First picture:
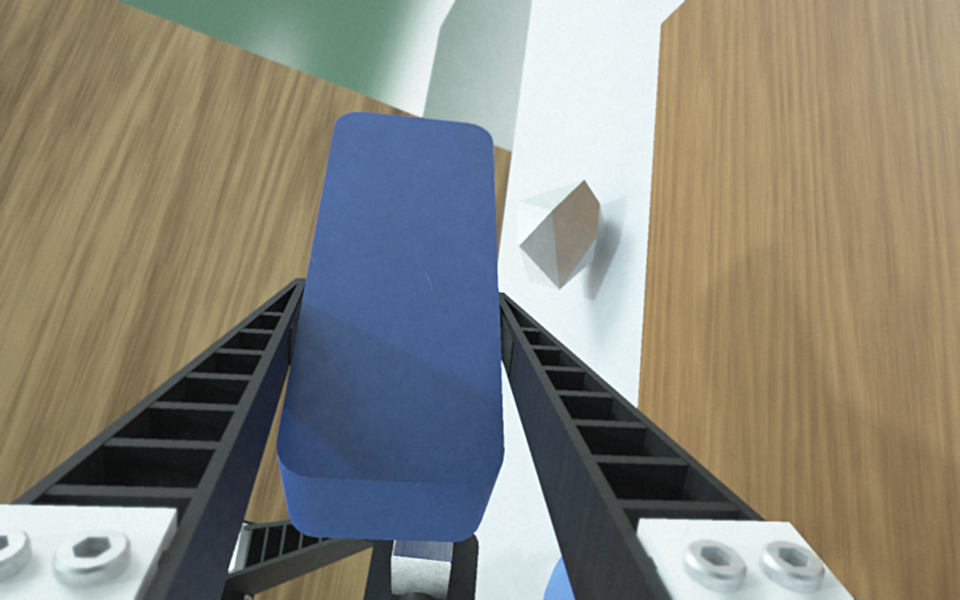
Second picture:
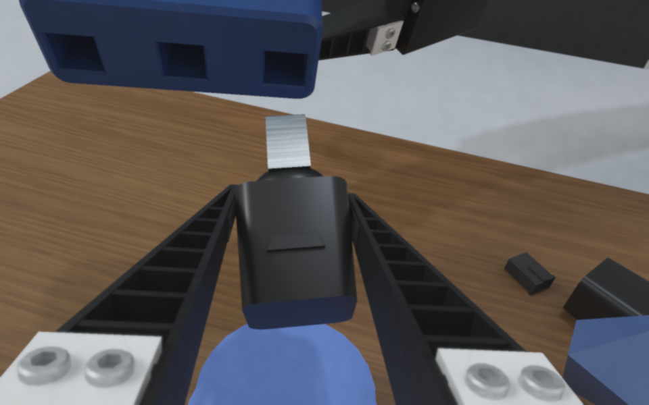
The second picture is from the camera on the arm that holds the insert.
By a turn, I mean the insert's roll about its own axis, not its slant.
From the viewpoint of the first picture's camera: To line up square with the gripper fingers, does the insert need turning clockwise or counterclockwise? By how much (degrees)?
Counterclockwise, 5°
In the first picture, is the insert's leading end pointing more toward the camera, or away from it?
Toward
